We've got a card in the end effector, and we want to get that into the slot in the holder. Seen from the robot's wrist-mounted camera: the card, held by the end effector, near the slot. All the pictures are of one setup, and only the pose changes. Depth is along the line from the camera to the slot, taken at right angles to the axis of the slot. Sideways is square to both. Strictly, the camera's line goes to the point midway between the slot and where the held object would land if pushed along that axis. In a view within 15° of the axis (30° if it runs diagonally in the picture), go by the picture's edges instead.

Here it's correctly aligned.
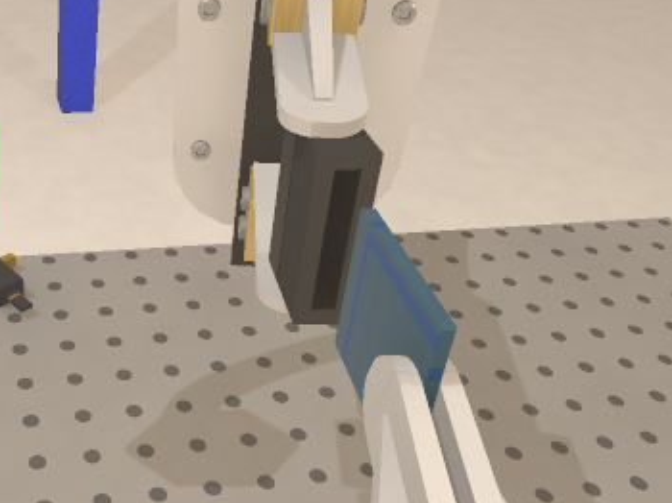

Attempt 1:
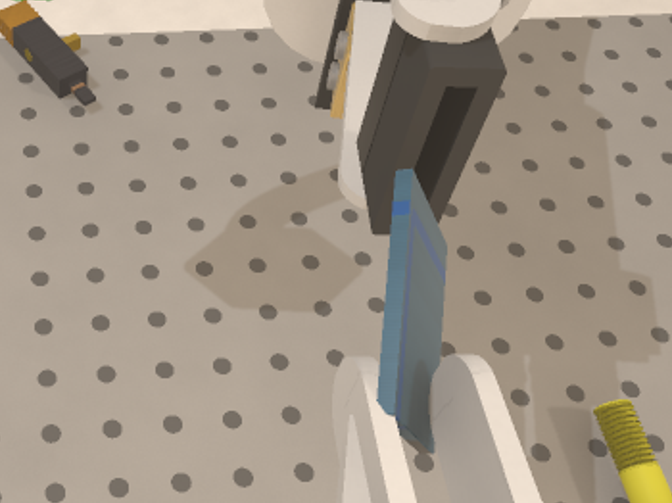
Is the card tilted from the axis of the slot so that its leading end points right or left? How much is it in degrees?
14 degrees right

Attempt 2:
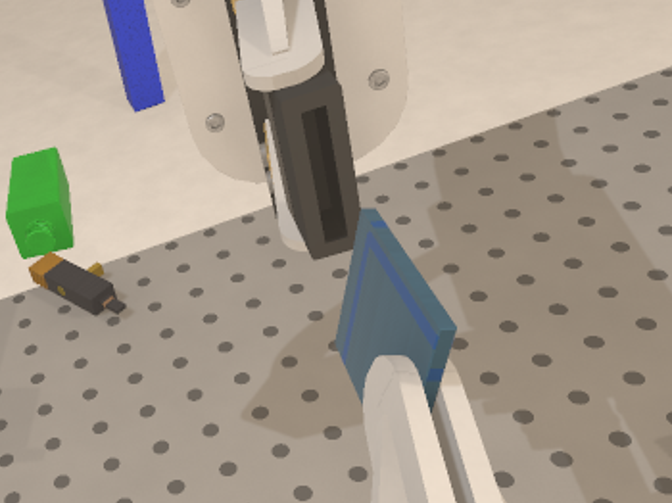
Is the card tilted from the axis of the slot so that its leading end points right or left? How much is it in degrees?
0 degrees

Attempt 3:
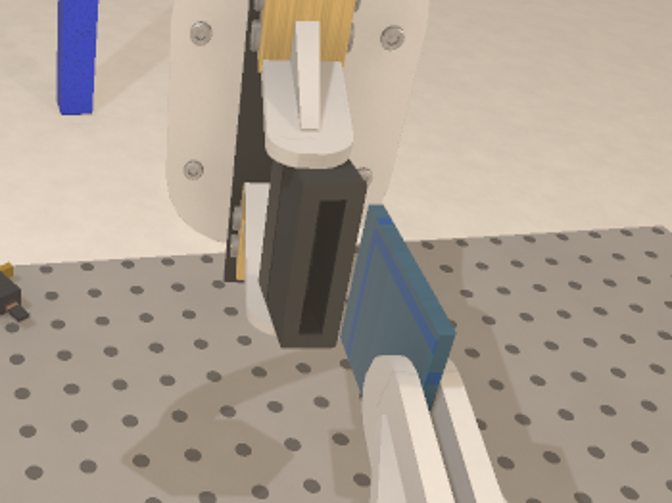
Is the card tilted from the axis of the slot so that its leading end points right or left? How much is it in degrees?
3 degrees right
